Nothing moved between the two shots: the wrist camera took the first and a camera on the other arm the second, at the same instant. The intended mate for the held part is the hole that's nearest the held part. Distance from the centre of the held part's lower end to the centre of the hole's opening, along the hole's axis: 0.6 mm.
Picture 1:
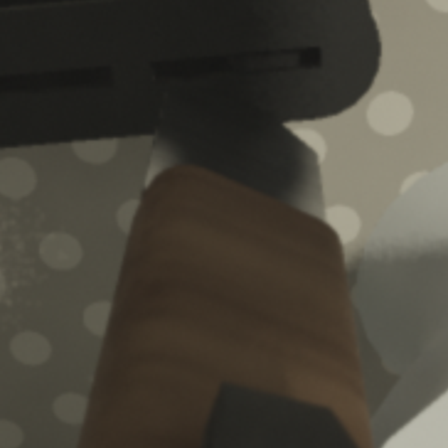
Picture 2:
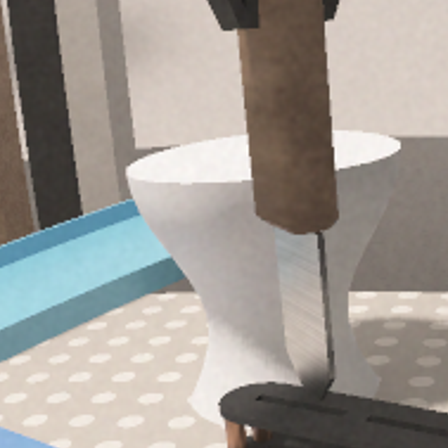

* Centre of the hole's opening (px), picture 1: (236,64)
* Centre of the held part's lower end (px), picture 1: (242,105)
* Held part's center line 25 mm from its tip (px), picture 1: (240,172)
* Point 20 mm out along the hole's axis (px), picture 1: (232,114)
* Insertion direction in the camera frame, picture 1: [-0.02, -0.51, 0.86]
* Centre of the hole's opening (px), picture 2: (300,405)
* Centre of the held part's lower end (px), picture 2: (313,393)
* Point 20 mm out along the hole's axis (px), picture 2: (293,326)
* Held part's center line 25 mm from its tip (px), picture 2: (303,295)
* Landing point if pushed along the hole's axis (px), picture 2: (313,395)
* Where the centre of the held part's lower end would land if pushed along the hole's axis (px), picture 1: (242,103)
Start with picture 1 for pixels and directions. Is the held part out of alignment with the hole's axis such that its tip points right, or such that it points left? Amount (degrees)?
0°
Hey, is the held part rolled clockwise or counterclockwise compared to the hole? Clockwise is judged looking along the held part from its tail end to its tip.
Clockwise
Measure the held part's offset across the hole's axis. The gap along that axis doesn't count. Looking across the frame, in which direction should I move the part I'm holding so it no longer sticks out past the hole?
To the left.
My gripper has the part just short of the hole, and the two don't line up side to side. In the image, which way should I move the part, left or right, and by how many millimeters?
Left, 1.4 mm
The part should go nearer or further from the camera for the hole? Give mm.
Nearer, 6.0 mm.
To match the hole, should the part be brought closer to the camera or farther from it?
Closer
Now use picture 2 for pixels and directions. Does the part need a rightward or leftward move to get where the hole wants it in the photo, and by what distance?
Leftward, 3.2 mm
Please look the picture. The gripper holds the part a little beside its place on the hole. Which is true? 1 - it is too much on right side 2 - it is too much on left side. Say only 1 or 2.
1
